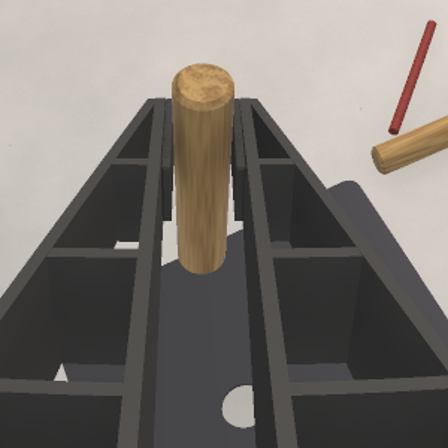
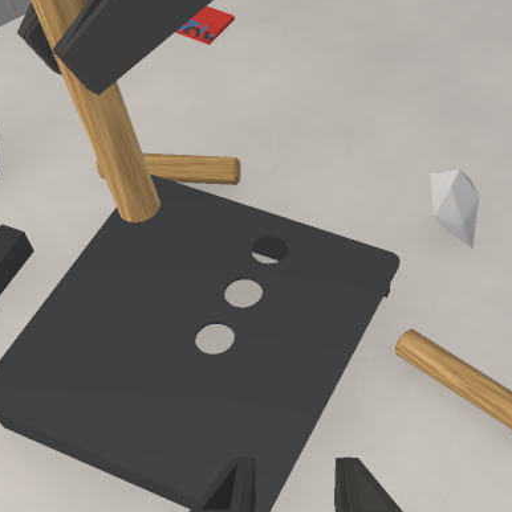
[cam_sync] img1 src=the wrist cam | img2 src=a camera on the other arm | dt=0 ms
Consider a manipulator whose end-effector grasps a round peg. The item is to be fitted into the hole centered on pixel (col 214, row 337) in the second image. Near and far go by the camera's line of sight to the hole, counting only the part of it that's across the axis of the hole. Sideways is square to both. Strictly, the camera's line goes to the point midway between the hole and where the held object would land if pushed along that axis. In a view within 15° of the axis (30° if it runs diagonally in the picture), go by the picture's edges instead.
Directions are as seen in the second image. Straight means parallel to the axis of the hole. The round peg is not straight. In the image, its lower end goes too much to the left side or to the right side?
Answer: right
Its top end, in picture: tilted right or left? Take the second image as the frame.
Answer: left
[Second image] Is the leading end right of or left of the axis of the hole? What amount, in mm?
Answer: Left, 12.3 mm
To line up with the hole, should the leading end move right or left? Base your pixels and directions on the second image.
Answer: Right
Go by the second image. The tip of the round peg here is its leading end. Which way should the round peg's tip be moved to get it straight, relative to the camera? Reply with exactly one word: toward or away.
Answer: away
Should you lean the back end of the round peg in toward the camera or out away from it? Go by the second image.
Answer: toward
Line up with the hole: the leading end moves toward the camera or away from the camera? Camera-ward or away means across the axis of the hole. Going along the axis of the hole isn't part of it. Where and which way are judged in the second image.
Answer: Away
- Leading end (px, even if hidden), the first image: (201, 255)
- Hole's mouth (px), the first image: (244, 405)
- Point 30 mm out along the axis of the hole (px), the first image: (227, 369)
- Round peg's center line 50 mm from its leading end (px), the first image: (202, 133)
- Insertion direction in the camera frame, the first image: [0.21, 0.64, 0.74]
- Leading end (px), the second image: (141, 212)
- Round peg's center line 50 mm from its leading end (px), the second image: (71, 30)
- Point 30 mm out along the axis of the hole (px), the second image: (202, 285)
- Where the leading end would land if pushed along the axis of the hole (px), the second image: (185, 355)
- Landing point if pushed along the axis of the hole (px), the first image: (247, 367)
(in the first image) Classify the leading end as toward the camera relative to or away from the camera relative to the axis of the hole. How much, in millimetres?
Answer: Away, 11.9 mm
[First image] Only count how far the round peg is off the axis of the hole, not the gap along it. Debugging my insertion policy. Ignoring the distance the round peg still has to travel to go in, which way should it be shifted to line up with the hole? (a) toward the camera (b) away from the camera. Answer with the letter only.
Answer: a
